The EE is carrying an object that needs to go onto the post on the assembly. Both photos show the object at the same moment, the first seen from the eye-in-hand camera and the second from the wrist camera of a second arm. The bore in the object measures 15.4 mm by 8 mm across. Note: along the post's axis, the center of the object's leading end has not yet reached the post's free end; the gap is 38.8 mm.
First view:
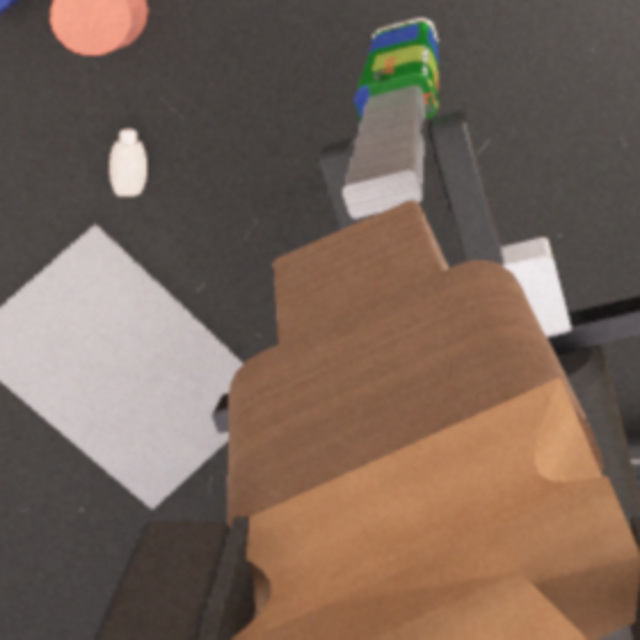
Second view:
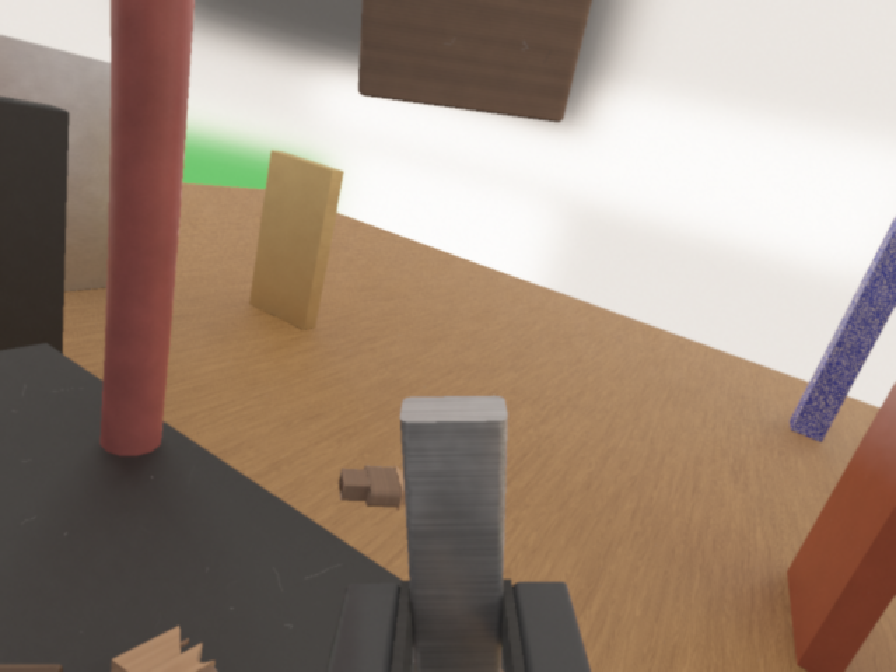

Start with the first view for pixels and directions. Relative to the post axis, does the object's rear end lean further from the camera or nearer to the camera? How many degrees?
further, 6°
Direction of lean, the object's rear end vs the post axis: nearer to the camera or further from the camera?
further
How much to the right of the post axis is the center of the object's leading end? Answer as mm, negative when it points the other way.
-1.1
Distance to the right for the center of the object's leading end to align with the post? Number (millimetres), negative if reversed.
1.1
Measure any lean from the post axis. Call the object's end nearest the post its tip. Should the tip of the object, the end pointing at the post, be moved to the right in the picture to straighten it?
Yes
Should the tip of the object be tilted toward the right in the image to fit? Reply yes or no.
yes
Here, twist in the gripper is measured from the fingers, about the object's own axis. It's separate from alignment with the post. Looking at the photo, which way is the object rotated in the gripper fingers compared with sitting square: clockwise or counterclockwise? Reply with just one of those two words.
counterclockwise
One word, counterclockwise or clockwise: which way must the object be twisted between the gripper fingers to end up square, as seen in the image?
clockwise
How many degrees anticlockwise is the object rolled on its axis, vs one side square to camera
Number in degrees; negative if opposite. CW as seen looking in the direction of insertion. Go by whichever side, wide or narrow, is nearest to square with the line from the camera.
12
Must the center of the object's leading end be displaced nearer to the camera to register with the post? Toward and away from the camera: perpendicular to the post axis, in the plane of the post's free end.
no
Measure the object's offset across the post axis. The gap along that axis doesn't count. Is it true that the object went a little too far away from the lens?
No
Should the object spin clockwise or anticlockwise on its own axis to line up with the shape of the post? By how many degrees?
clockwise, 7°
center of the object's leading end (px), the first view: (363, 266)
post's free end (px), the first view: (382, 194)
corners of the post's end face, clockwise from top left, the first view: (340, 187), (413, 168), (423, 201), (351, 219)
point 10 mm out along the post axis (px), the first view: (378, 216)
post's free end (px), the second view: (453, 408)
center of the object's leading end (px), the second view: (456, 97)
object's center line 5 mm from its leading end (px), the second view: (462, 50)
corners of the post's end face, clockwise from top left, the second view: (403, 397), (503, 395), (508, 420), (399, 422)
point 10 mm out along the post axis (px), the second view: (452, 340)
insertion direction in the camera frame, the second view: [0.02, 0.93, 0.37]
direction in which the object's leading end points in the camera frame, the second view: [-0.14, 0.84, 0.53]
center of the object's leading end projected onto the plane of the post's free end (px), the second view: (459, 392)
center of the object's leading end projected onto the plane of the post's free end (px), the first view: (379, 171)
